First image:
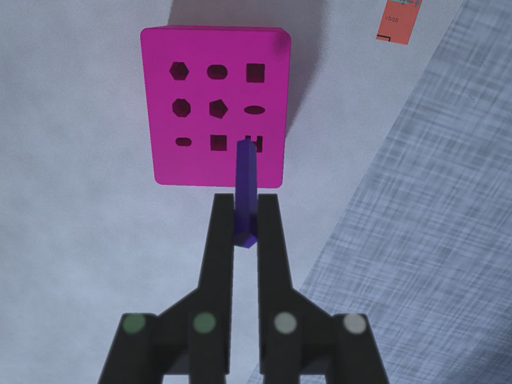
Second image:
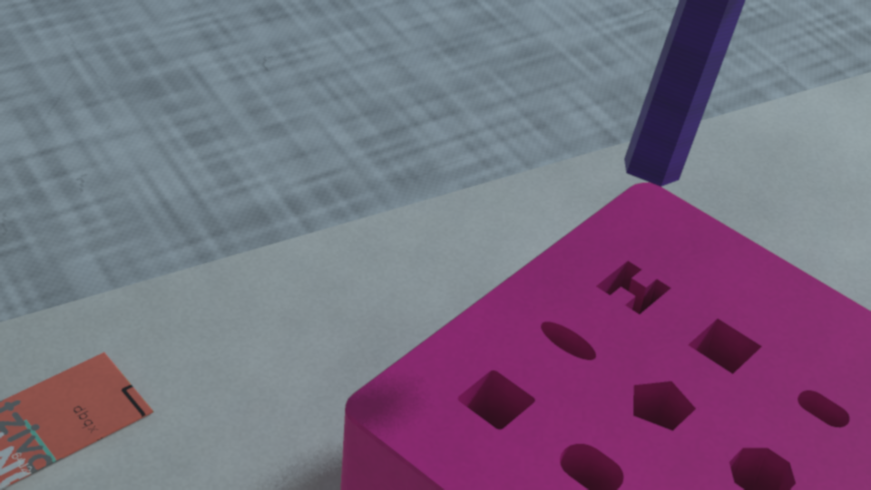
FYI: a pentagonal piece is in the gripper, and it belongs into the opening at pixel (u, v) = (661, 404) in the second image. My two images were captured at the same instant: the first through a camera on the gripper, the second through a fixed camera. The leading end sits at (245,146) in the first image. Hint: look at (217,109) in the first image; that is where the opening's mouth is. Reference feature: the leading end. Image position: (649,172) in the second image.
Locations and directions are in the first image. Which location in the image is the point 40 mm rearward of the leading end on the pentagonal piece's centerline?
(244,221)
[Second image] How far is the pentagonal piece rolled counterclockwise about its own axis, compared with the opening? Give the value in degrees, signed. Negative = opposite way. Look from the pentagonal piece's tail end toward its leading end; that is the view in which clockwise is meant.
0
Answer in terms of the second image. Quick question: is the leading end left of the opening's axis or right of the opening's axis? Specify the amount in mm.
left, 9.6 mm
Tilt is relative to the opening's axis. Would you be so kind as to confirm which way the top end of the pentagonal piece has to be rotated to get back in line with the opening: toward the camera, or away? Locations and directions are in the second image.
Toward
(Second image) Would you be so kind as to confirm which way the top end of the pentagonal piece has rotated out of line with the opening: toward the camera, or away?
Away
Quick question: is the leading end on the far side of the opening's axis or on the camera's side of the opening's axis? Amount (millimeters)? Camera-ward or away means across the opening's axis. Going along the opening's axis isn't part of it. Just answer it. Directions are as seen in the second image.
far side, 13.0 mm
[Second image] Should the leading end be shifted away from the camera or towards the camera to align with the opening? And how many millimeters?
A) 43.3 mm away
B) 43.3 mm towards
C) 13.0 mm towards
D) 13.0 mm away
C
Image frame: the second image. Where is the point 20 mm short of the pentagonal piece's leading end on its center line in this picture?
(698,35)
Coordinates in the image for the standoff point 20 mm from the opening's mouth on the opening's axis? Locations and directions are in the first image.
(212,120)
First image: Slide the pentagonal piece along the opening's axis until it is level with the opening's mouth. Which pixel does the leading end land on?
(248,126)
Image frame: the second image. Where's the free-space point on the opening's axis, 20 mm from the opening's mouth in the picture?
(690,304)
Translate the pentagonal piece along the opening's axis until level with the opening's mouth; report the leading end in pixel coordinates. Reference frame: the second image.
(613,324)
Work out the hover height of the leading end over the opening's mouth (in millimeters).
29.6 mm
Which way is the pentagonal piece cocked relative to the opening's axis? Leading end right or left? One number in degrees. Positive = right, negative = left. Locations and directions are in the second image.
-5
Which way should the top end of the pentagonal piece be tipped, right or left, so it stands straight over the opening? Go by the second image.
It should be tipped left.
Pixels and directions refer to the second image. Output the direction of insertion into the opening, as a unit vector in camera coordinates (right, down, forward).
[-0.08, 0.73, 0.68]
